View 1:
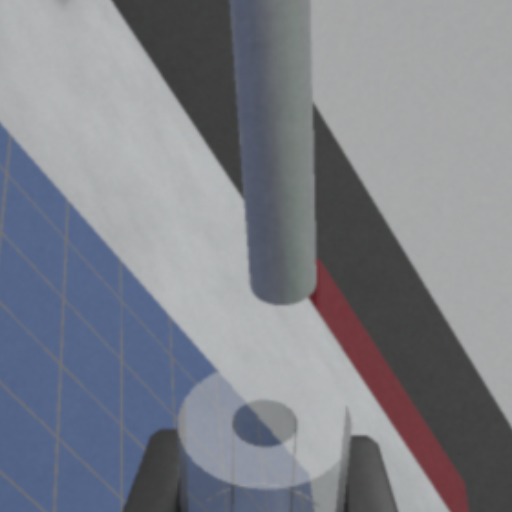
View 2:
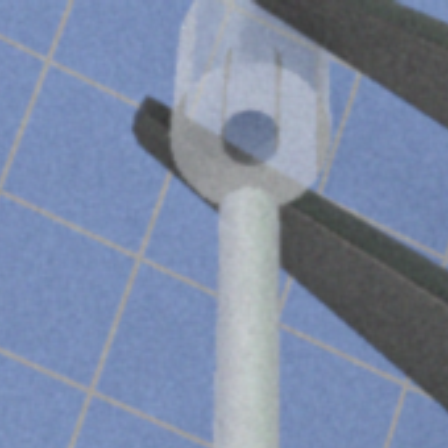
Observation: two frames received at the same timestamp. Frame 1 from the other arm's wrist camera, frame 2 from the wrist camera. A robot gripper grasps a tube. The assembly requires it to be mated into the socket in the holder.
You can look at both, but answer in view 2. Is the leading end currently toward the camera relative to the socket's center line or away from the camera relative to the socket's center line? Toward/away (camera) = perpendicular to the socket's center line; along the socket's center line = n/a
toward
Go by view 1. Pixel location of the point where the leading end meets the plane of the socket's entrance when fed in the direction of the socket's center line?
(276,419)
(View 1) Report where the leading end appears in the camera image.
(282,282)
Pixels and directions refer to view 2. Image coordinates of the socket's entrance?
(250,138)
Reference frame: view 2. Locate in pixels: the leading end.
(249,212)
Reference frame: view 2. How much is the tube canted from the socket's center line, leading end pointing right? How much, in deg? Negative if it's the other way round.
-0.8
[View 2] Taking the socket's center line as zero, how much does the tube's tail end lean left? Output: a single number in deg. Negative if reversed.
-0.8
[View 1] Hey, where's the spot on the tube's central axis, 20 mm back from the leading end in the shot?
(275,115)
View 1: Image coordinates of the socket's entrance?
(264,422)
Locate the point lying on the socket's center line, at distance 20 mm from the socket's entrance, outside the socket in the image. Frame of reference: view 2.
(247,227)
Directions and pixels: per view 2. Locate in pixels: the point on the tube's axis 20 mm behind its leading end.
(247,327)
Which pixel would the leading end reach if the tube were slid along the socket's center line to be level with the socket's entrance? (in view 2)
(252,126)
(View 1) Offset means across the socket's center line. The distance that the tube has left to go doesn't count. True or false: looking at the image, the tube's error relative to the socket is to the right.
True
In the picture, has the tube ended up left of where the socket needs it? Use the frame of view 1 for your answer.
No
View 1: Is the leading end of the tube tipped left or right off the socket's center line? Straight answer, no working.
right
